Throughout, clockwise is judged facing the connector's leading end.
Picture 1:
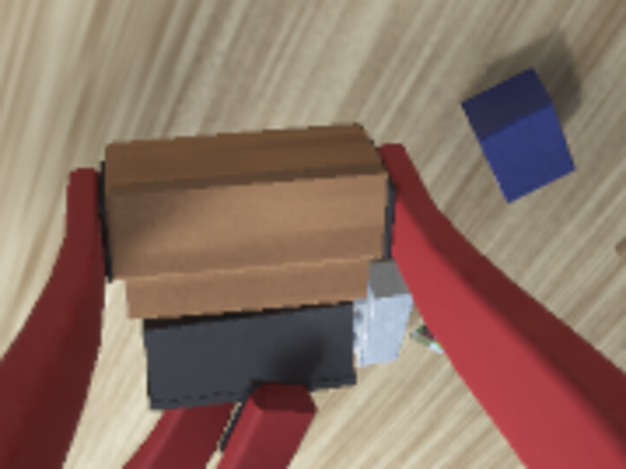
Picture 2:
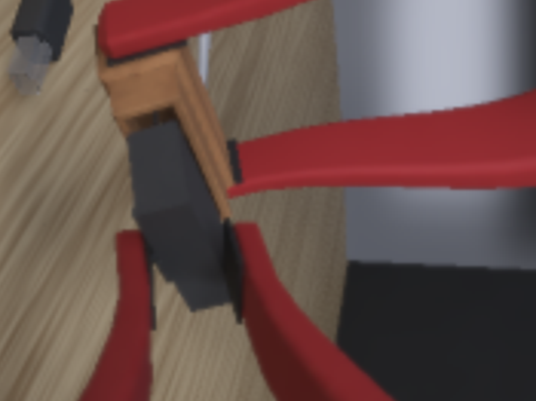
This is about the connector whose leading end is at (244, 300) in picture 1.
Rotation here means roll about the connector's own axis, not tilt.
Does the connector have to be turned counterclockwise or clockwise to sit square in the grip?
Counterclockwise

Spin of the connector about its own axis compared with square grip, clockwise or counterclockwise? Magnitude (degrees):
18° clockwise

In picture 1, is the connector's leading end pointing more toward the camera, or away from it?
Toward
